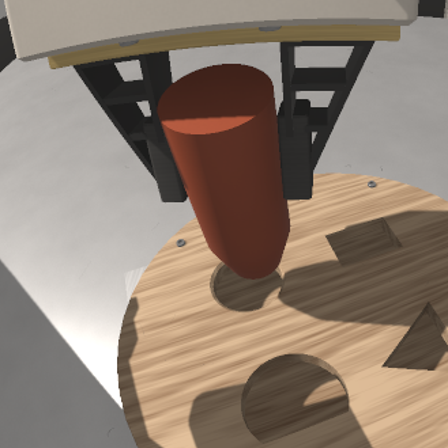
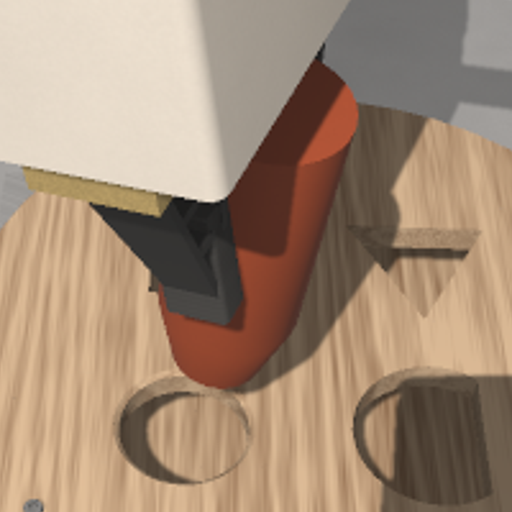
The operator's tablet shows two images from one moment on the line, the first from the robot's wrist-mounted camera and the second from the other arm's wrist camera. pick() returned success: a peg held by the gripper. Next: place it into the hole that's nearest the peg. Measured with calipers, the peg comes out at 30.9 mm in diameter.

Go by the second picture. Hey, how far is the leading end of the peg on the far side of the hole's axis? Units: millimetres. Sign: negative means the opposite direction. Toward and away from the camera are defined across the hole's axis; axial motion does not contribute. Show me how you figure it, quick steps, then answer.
The second picture: tip at [217, 350], hole at [184, 424]
The first picture: tip at [255, 255], hole at [247, 279]
Let g be the gap along the axis, d the offset away from the second picture's camera, and s the offset to the right in the second picture
s ≈ 7.0 mm
In the second picture it looks 17.1 mm out along the axis: 0.57 g + 0.82 d - 0.02 s = 17.1
In the first picture it looks 5.6 mm across the axis (right is positive): 1.0 d + 0.04 s = 5.6
Solving: g = 22.6 mm, d = 5.3 mm
Answer: 5.3

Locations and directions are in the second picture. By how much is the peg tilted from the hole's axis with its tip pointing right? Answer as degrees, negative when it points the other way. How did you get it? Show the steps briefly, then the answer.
Tip at [217, 350]
50 mm back along its center line: [251, 201]
If it were straight, that would be at [226, 193]
The difference has a component of 25.4 px right
At about 5.07 px/mm, that's 25.4 / 5.07 = 5.0 mm
Its top leans asin(5.0 / 50) = 6° that way, so its tip points left
Answer: -6

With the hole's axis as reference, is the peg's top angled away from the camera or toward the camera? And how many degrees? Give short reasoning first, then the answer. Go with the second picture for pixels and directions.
Tip at [217, 350]
50 mm back along its center line: [251, 201]
If it were straight, that would be at [226, 193]
The difference has a component of 5.9 px toward the camera
At about 3.62 px/mm, that's 5.9 / 3.62 = 1.6 mm
Its top leans asin(1.6 / 50) = 2° that way, so its tip points away from the camera
Answer: 2 degrees toward
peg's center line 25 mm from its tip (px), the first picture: [244, 216]
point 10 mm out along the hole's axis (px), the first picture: [243, 266]
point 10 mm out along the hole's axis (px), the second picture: [184, 400]
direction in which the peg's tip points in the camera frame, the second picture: [-0.11, 0.59, 0.80]
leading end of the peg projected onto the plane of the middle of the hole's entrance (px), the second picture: [214, 408]
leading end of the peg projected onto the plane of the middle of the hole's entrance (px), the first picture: [262, 288]
